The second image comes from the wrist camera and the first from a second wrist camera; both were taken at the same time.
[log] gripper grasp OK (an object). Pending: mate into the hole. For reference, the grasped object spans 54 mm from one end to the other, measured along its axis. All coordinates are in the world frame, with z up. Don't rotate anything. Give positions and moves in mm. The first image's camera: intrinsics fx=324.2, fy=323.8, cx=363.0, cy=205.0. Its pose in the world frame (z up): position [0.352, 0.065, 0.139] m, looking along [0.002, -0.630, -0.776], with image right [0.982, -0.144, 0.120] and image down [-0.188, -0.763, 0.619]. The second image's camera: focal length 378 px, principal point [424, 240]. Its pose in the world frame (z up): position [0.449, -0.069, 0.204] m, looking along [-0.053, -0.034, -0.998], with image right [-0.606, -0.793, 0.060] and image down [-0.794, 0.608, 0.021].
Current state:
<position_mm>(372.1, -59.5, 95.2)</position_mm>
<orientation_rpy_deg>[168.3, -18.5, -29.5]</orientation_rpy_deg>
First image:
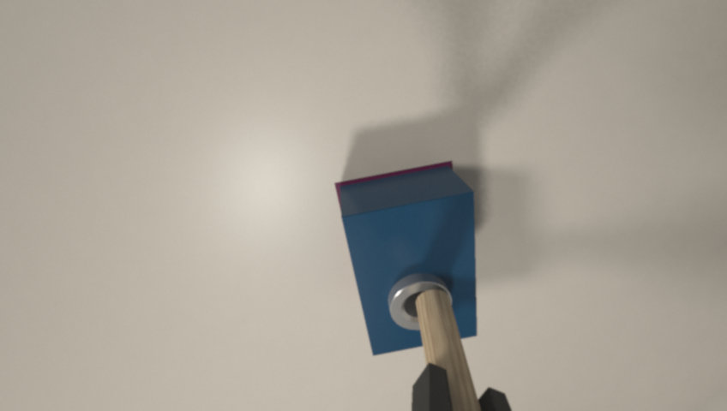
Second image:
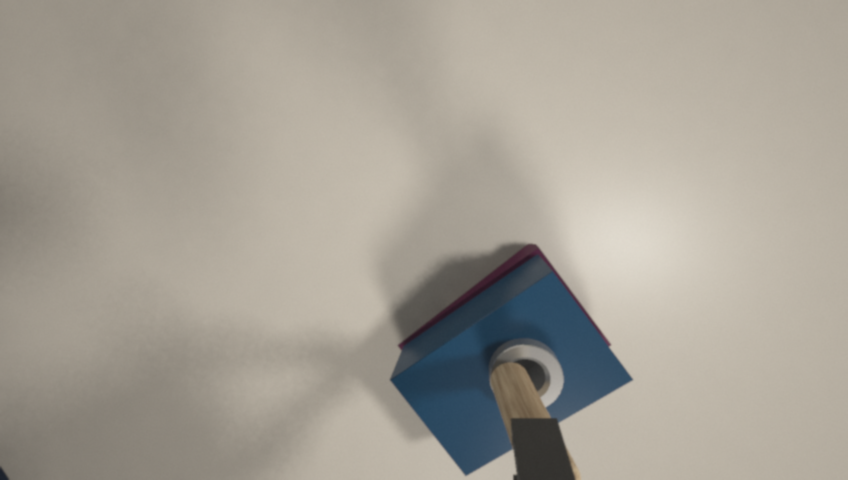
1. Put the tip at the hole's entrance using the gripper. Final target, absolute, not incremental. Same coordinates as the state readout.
(366.9, -64.9, 95.5)
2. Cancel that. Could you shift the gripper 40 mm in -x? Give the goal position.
(332.1, -59.5, 95.2)
